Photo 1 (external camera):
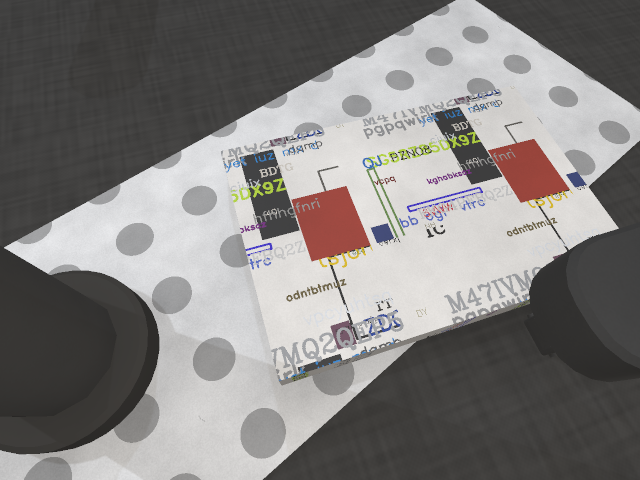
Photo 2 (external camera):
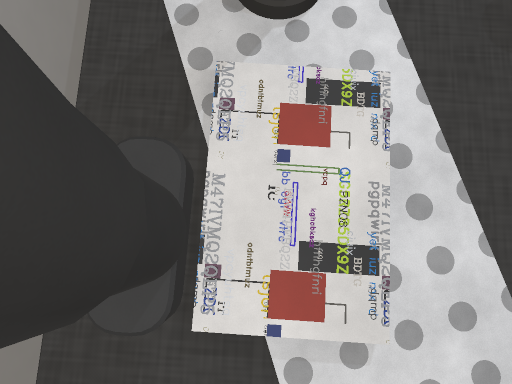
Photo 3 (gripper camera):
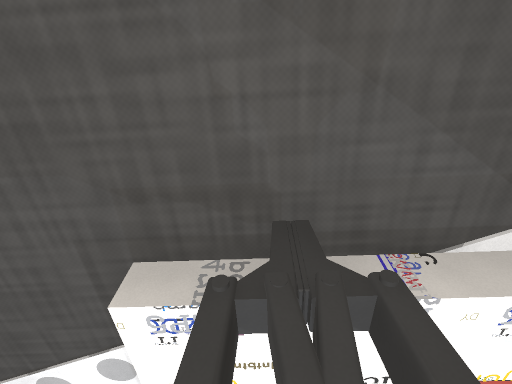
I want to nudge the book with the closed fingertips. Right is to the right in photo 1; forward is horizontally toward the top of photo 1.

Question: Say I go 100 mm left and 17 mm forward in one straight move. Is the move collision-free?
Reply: No.
